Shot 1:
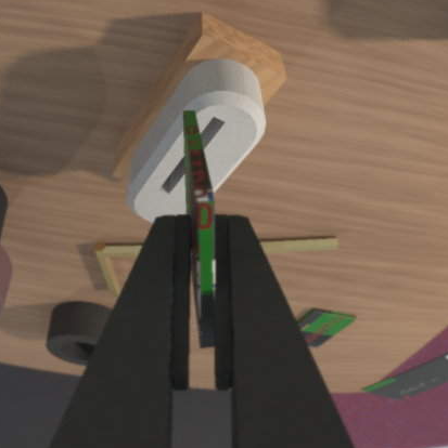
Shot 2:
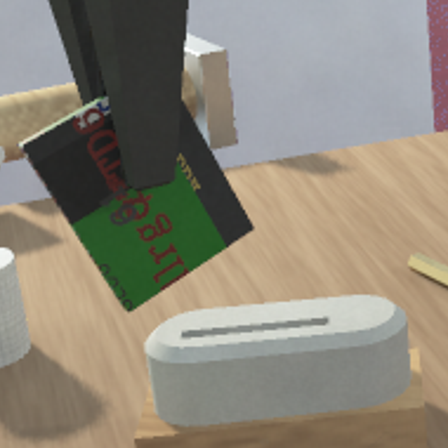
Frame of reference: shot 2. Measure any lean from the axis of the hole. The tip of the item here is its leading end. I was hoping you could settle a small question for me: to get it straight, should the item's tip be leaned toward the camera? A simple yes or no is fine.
Yes

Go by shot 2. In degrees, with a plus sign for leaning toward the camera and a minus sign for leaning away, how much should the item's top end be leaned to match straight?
-3.0°

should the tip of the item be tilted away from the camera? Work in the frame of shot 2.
no

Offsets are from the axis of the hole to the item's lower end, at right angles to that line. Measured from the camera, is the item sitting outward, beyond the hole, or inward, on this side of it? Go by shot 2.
Inward

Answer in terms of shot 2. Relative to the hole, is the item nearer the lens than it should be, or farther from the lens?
Nearer

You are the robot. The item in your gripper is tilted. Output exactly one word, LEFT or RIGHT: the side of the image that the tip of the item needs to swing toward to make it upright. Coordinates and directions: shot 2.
LEFT

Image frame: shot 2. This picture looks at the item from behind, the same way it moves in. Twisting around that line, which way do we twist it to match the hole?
Clockwise.

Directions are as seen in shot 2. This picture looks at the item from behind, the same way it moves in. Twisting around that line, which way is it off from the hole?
Counterclockwise.

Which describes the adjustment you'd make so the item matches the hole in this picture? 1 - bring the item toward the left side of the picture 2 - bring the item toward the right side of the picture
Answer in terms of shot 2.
2

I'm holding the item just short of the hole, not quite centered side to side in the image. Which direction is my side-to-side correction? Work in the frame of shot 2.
Rightward.

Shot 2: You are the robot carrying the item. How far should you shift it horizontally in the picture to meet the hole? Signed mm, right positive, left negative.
+9 mm
